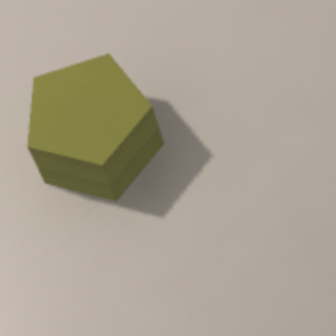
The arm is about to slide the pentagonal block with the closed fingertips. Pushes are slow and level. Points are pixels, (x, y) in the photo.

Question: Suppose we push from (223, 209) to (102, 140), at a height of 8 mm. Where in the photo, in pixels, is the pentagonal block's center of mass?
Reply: (92, 128)

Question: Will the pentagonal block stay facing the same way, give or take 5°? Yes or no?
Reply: Yes
